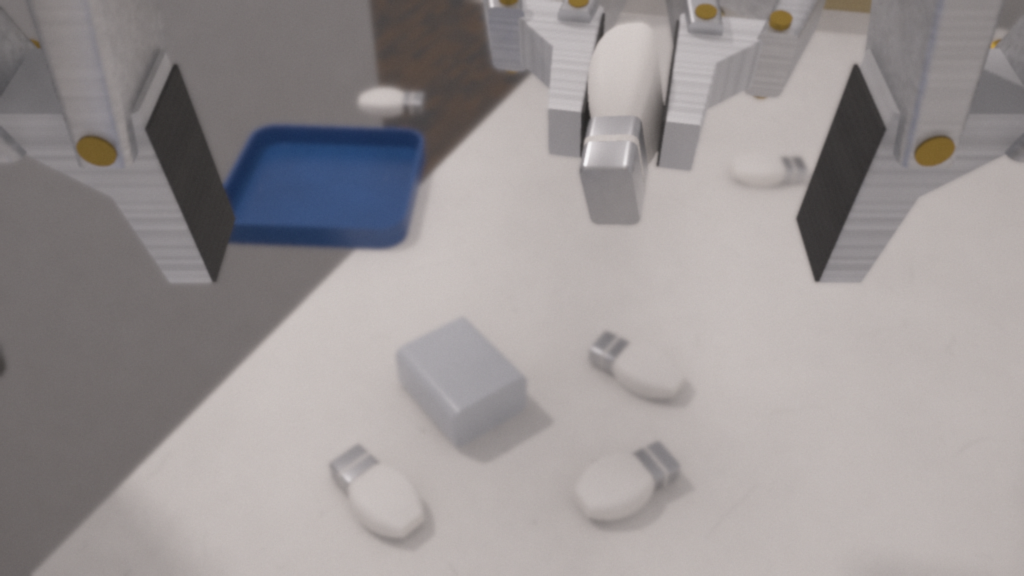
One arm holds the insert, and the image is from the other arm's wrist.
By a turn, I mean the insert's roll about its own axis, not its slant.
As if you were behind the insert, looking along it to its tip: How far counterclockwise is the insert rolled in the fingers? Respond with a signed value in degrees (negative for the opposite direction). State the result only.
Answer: -11.2
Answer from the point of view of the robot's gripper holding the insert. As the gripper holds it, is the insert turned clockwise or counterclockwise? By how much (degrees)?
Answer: 11.2° clockwise
